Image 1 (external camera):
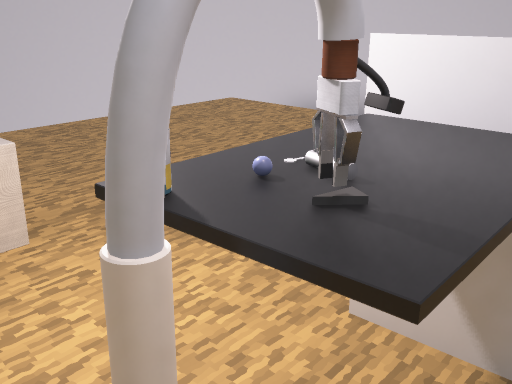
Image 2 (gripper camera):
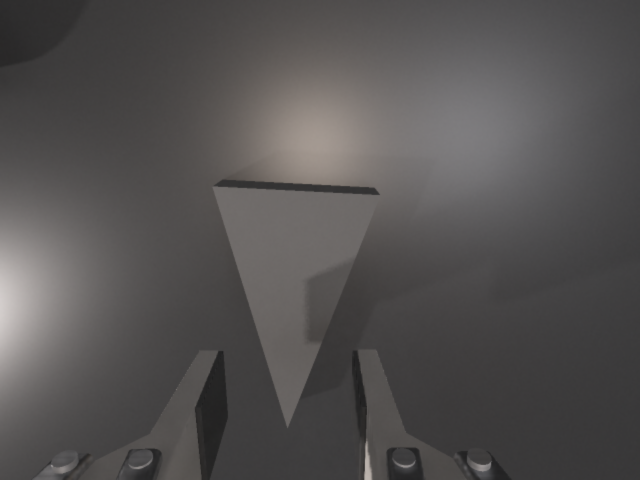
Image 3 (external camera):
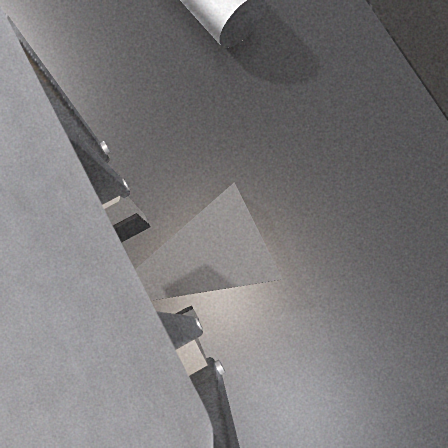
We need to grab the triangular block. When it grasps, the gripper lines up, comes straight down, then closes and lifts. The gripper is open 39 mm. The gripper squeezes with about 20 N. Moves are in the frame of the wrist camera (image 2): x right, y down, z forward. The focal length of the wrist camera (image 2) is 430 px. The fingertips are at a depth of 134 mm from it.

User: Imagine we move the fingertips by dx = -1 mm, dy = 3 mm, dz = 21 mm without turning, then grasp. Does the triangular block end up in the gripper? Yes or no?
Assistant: No
